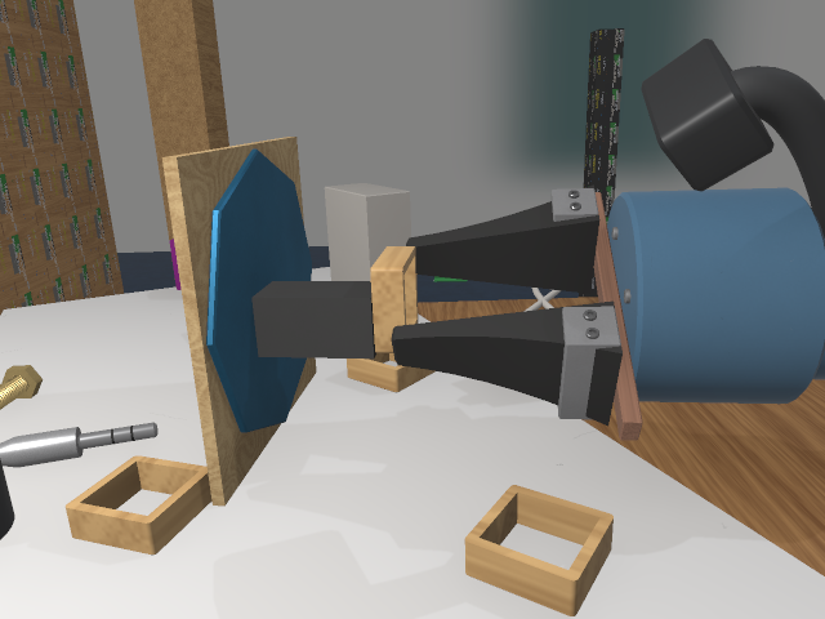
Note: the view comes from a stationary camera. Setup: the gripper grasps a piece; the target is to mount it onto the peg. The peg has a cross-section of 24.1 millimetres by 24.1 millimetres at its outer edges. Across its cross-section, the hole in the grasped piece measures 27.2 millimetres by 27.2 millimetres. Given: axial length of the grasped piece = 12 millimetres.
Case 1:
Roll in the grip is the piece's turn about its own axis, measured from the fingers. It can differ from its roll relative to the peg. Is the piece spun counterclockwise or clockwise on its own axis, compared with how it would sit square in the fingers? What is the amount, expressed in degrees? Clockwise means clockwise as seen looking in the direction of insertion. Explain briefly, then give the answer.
Across its leading end, its midline runs from (378,256) to (383,337)
Square in the fingers, that would run from (375,265) to (386,327)
So it's rolled about 26° clockwise
Answer: clockwise, 26 degrees
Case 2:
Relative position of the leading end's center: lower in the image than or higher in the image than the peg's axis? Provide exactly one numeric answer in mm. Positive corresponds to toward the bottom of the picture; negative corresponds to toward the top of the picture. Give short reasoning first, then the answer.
Leading end at (381,297), peg at (378,318)
Gap along the axis ≈ 0.4 mm
Pushed straight on, it lands at (380,297)
Its miss has a component of 20.9 px toward the top of the picture
Scale that way ≈ 2.54 px/mm
Offset = 20.9 / 2.54 = 8.2 mm
Answer: -8.2
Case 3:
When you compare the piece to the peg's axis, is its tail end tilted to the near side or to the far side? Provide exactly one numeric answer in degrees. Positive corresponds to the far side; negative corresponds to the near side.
-1
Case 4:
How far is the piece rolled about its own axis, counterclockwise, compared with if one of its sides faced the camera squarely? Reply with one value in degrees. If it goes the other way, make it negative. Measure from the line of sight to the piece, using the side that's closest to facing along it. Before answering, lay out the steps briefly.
Across its leading end, its midline runs from (378,256) to (383,337)
Square to the camera, that would run from (381,254) to (380,340)
So it's rolled about 19° counterclockwise
Answer: 19
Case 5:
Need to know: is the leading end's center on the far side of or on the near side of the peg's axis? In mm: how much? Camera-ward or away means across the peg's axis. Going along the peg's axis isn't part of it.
Can't tell exactly from this view: probably between 2.0 mm to the far side and 14.0 mm to the far side. I'd look again from closer, or from another side.
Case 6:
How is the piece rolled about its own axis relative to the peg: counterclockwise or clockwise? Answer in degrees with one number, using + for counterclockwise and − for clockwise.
2
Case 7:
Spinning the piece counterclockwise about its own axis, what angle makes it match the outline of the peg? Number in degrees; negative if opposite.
-2
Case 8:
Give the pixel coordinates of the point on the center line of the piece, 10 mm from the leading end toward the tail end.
(406,298)
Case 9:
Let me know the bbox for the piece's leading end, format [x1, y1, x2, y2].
[369, 245, 391, 354]
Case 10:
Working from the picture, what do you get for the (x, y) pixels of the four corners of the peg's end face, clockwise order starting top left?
(382,281), (384,337), (374,358), (370,298)
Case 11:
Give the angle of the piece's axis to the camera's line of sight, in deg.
79 degrees
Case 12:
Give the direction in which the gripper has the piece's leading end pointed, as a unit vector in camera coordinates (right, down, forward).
[-0.99, -0.01, 0.15]
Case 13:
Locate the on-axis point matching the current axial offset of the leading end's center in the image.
(379,318)
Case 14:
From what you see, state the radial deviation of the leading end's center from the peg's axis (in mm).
9.1 mm
